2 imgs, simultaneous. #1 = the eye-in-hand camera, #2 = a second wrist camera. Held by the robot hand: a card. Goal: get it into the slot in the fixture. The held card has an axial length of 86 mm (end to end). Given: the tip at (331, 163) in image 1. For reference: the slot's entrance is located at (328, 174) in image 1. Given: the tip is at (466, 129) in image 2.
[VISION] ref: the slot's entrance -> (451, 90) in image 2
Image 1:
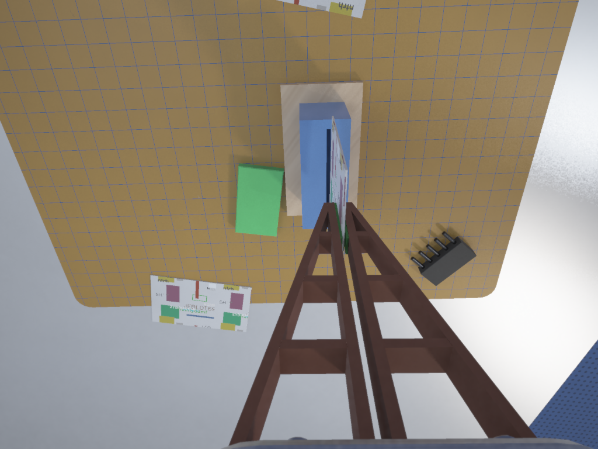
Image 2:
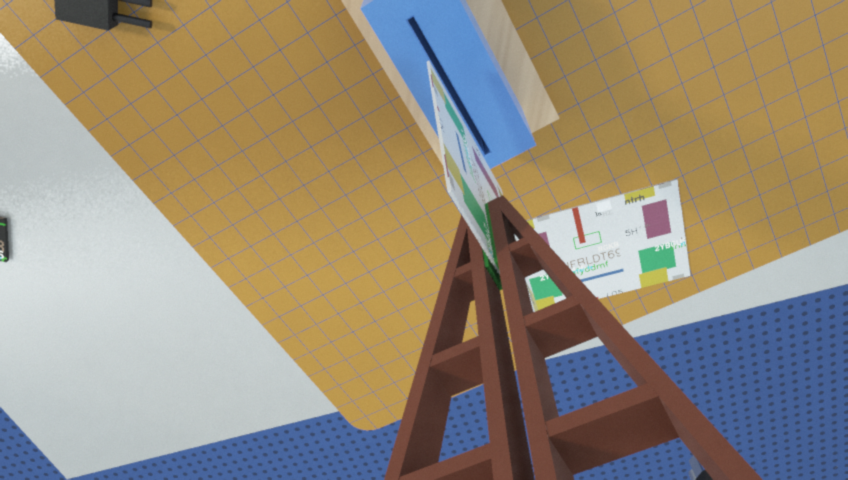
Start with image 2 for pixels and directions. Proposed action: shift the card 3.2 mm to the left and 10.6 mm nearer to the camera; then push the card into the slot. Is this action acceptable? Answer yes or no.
No. Swing the card's rear end 2° to the left and 3° nearer to the camera, pivoting on its tip. Then make that move, and slide it straight in.
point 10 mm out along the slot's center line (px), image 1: (329, 181)
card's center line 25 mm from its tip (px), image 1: (333, 179)
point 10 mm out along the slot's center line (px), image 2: (452, 99)
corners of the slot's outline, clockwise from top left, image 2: (407, 20), (413, 16), (490, 152), (485, 155)
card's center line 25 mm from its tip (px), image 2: (474, 161)
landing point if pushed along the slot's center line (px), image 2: (464, 117)
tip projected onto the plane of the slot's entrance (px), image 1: (330, 156)
